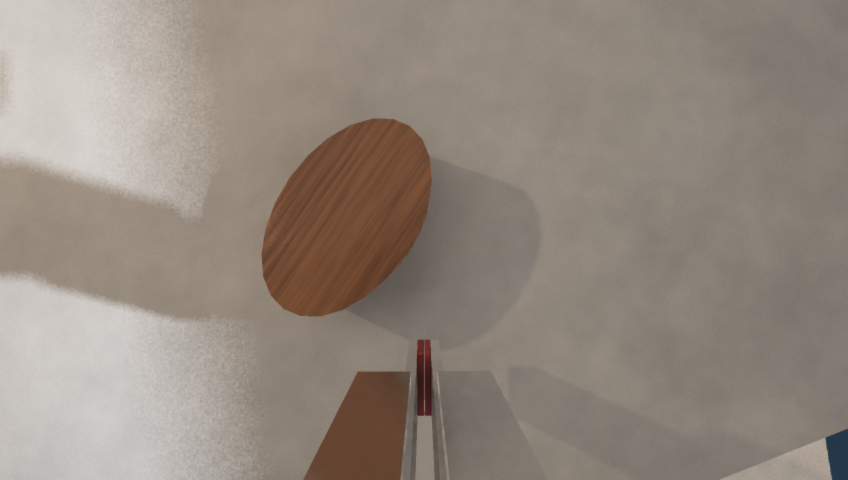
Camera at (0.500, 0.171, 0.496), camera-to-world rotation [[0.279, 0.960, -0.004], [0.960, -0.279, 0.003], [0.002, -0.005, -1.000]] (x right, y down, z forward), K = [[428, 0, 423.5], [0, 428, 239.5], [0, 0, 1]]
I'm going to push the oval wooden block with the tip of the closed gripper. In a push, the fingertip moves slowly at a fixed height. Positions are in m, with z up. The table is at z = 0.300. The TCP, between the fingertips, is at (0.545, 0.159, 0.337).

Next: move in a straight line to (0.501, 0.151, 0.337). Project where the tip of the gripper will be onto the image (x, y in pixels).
(370, 258)

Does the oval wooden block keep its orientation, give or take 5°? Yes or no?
Yes

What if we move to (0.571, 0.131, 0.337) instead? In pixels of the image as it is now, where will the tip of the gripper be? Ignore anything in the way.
(371, 454)

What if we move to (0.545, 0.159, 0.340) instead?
(424, 369)

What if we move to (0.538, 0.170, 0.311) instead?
(444, 326)

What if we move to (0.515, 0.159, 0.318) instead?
(404, 285)

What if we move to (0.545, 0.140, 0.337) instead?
(375, 381)
